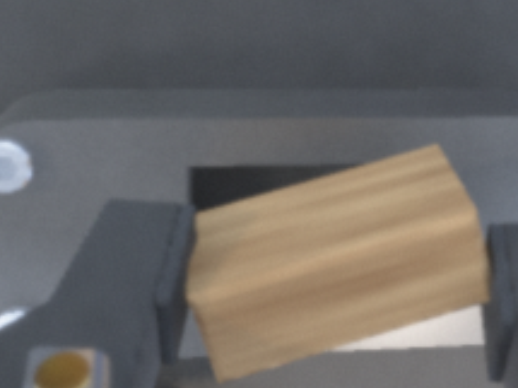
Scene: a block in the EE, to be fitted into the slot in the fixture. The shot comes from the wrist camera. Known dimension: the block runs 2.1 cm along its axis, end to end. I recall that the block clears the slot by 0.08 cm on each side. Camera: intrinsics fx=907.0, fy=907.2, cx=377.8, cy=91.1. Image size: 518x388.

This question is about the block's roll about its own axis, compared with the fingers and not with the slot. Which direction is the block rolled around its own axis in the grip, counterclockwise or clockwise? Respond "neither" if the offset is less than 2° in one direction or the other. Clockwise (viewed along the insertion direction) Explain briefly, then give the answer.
Across its leading end, its midline runs from [214, 248] to [438, 183]
Square in the fingers, that would run from [209, 215] to [440, 215]
So it's rolled about 18° counterclockwise
Answer: Counterclockwise

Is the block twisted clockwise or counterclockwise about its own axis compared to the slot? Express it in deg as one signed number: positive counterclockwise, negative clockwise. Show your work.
Across its leading end, its midline runs from [214, 248] to [438, 183]
Matched to the slot, that would run from [209, 218] to [440, 212]
So it's rolled about 16° counterclockwise
Answer: 16

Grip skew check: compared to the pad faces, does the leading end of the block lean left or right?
Left

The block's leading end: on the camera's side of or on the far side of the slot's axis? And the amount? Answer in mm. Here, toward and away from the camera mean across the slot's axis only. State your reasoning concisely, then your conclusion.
Leading end at [327, 215], slot at [313, 210]
Gap along the axis ≈ 5.8 mm
Pushed straight in, it lands at [323, 196]
Its miss has a component of 11.2 px towards the camera
Scale that way ≈ 6.98 px/mm
Offset = 11.2 / 6.98 = 1.6 mm
Answer: 1.6 mm to the camera's side

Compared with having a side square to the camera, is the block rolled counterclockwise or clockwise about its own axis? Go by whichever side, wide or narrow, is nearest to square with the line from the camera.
Counterclockwise

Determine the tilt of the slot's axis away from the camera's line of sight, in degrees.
25

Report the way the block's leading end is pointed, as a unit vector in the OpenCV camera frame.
[-0.15, -0.31, 0.94]

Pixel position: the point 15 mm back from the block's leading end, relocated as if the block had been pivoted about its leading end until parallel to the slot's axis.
[340, 274]
